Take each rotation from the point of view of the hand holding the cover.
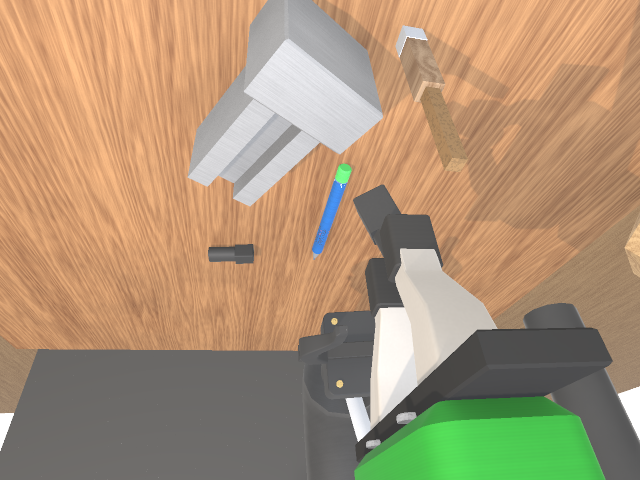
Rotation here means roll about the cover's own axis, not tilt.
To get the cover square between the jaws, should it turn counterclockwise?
No
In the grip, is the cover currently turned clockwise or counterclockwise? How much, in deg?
24° counterclockwise
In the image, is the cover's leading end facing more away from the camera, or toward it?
Away
